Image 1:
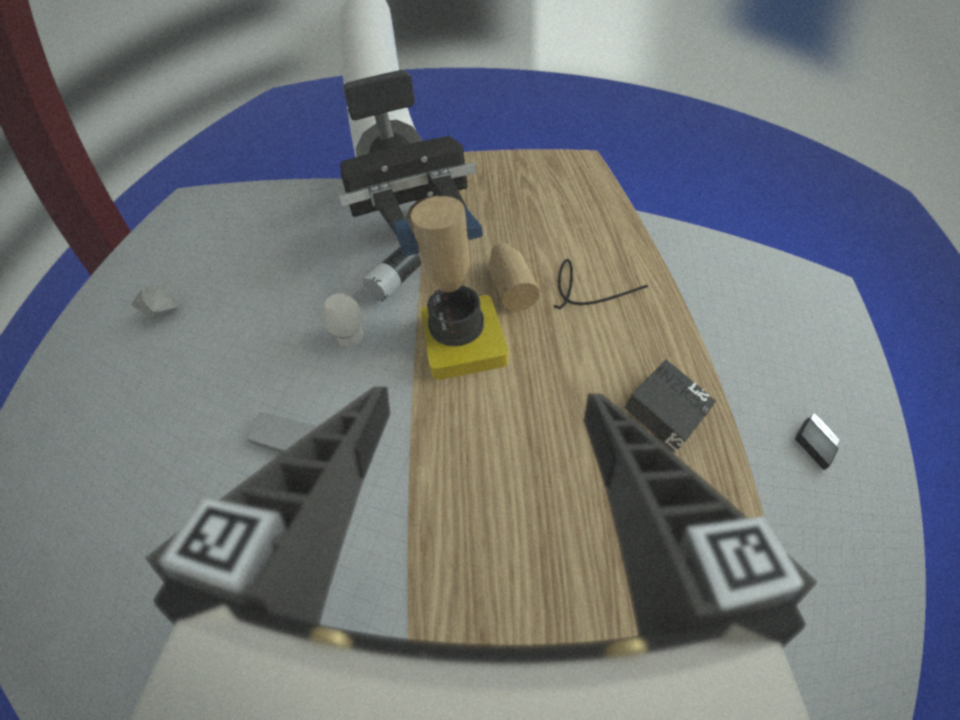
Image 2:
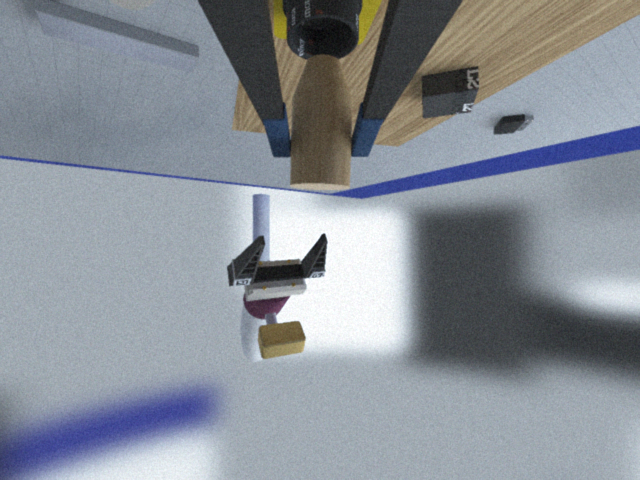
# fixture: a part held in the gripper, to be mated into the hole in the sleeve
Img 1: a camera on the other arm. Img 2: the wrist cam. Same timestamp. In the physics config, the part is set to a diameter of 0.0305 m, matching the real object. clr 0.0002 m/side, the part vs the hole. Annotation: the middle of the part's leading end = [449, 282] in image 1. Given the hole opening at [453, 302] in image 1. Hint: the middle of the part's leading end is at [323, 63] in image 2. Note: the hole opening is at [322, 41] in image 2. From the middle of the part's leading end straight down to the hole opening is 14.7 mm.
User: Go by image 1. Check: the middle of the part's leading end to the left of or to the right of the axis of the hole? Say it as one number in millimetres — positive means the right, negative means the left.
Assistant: -1.1
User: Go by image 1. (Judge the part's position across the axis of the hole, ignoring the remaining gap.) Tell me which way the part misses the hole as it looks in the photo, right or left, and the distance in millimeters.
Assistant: Left, 1.1 millimeters
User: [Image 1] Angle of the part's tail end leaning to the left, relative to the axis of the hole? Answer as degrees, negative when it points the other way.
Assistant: 1
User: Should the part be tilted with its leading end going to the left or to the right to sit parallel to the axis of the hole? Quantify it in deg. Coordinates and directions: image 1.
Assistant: 1° left
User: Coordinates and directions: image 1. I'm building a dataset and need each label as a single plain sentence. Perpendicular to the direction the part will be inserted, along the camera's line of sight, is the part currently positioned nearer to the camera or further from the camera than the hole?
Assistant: It is positioned further from the camera.
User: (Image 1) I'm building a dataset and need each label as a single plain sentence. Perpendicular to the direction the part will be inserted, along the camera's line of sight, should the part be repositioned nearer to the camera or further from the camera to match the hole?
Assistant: It should be repositioned nearer to the camera.
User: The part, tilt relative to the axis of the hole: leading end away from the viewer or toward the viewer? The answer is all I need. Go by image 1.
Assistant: Away
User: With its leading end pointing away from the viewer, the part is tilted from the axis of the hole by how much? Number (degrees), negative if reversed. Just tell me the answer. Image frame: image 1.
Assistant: 5
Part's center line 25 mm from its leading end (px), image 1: [444, 256]
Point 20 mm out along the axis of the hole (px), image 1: [450, 281]
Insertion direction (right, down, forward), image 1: [0.04, 0.58, 0.81]
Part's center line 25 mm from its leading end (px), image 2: [322, 114]
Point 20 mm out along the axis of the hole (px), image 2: [323, 79]
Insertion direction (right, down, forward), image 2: [-0.01, -1.00, 0.02]
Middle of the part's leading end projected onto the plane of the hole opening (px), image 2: [323, 34]
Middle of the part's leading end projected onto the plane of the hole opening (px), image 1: [451, 297]
